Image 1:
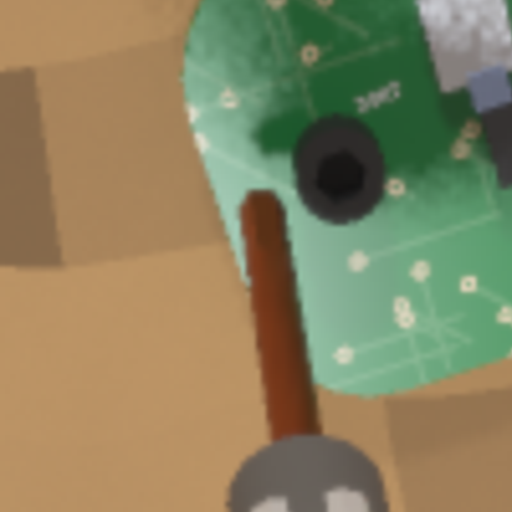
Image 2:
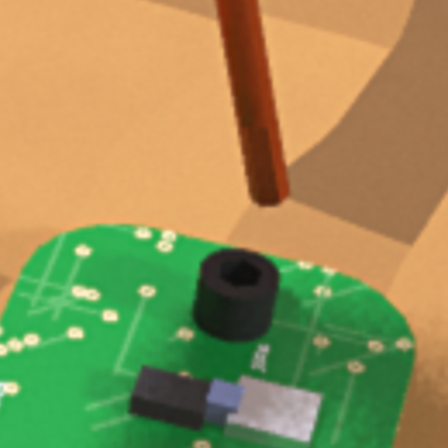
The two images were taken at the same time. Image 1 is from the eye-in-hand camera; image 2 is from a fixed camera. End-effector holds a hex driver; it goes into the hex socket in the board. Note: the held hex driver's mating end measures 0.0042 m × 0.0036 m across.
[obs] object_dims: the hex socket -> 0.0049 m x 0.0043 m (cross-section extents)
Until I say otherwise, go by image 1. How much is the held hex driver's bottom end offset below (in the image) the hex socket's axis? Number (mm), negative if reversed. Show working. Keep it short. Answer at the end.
Tip at (261, 206), hex socket at (340, 177)
Gap along the axis ≈ 4.7 mm
Pushed straight in, it lands at (260, 192)
Its miss has a component of 14.3 px down in the image
Scale that way ≈ 11.52 px/mm
Offset = 14.3 / 11.52 = 1.2 mm
So: 1.2
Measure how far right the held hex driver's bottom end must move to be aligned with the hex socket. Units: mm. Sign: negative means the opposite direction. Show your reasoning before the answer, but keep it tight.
Tip at (261, 206), hex socket at (340, 177)
Gap along the axis ≈ 4.7 mm
Pushed straight in, it lands at (260, 192)
Its miss has a component of 80.6 px left
Scale that way ≈ 11.09 px/mm
Offset = 80.6 / 11.09 = 7.3 mm
So: 7.3
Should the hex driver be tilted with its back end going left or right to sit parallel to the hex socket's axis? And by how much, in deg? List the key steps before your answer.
Tip at (261, 206)
30 mm back along its center line: (292, 411)
If it were straight, that would be at (268, 306)
The difference has a component of 22.0 px right
At about 12.83 px/mm, that's 22.0 / 12.83 = 1.7 mm
Its back end leans asin(1.7 / 30) = 3° that way, so its tip points left
So: Left, 3°
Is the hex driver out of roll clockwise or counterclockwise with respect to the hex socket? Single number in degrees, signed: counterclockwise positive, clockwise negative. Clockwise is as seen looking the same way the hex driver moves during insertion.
-18
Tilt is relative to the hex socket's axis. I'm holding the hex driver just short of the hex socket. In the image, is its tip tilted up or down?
Up
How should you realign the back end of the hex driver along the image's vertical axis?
Tilt it up
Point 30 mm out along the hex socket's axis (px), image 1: (359, 271)
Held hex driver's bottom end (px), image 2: (270, 198)
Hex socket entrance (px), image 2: (239, 273)
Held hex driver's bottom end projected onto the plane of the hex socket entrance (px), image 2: (263, 233)
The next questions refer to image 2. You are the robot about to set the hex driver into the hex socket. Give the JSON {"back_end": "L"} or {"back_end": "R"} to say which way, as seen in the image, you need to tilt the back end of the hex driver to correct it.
{"back_end": "R"}
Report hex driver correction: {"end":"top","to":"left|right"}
{"end":"top","to":"right"}
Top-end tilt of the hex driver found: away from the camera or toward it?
The top end is tilted 4° away from the camera.
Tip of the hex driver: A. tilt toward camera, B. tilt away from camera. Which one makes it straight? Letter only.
B
